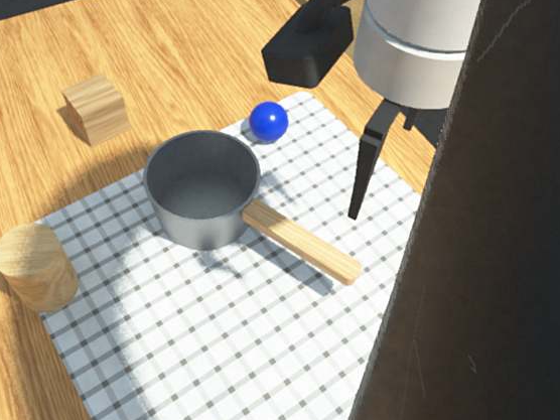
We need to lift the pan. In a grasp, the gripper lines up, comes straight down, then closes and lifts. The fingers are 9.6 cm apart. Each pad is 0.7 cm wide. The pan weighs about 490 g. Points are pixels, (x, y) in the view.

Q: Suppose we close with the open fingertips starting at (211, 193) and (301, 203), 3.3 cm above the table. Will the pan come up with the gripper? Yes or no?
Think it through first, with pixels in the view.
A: Way in: clear.
The fingers overlap it by 3.3 cm from their tips.
Width at the pads: 0.6 cm
Once gripped, the pads press on it head-on.
Weight: about 490 g
Center of mass: (210, 199), 4.9 cm horizontally from the middle of where it's gripped
The pads can hold that.
Answer: Yes
